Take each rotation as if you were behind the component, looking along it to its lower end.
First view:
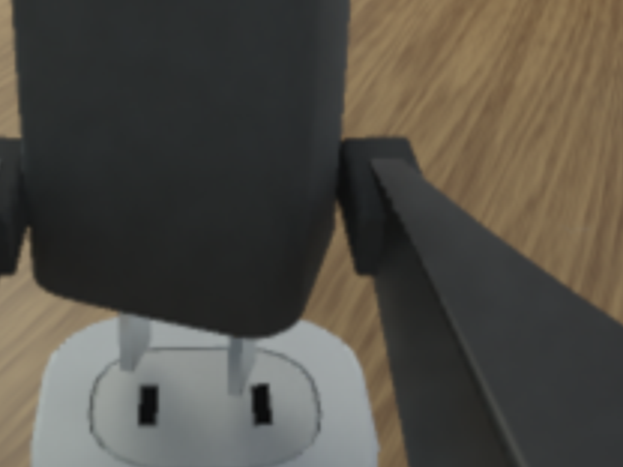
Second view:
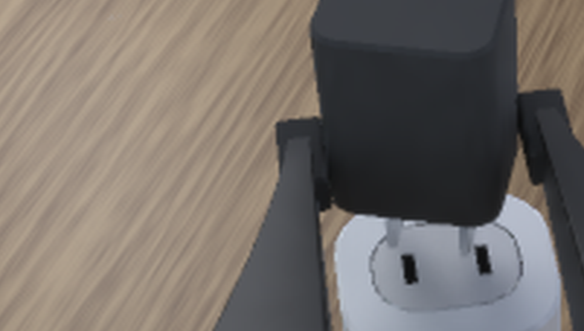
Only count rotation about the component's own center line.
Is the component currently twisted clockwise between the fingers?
Yes
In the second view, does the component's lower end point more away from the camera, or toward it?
Away
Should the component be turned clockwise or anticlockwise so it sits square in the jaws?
Anticlockwise
